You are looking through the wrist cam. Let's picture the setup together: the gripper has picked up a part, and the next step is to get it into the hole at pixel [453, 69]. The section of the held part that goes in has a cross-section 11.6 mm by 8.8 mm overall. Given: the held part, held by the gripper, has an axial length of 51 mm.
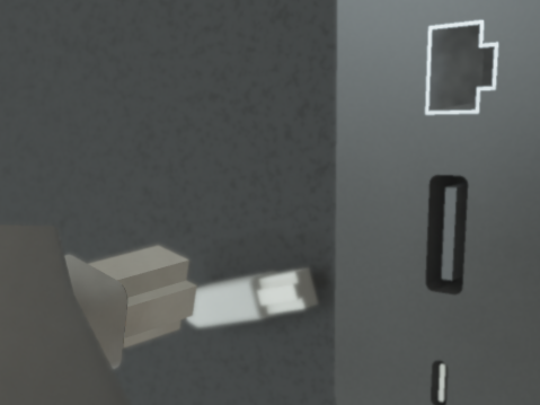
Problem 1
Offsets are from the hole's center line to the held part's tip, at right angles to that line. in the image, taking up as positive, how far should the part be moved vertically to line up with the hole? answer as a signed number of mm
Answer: +22.2 mm
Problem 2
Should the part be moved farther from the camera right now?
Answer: No
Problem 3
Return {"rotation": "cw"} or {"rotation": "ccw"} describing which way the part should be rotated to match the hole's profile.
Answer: {"rotation": "ccw"}
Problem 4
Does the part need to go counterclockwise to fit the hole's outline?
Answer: Yes
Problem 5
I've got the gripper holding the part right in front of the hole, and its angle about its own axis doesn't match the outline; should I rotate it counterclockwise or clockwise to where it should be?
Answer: Rotate it 13° counterclockwise.
